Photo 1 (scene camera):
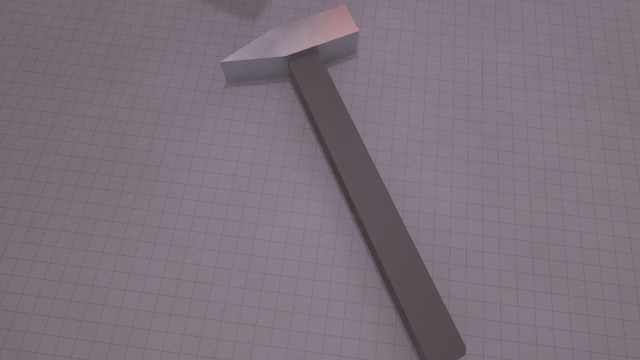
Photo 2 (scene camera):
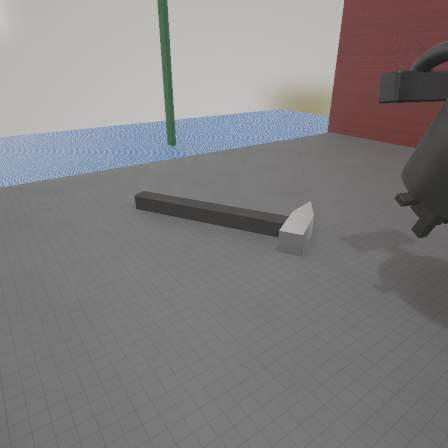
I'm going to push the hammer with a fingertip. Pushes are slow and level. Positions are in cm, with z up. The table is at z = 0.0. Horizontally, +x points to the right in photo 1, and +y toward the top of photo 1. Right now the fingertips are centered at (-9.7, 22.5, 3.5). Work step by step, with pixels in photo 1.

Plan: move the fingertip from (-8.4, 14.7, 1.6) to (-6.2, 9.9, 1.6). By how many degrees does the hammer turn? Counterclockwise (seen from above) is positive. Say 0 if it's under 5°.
Center of mass: (308, 63)
Path: (280, 10) to (312, 70)
Looking along the push, its line passes 0.1 cm right of the center of mass.
That leaves almost no lever to turn it.
Answer: 0
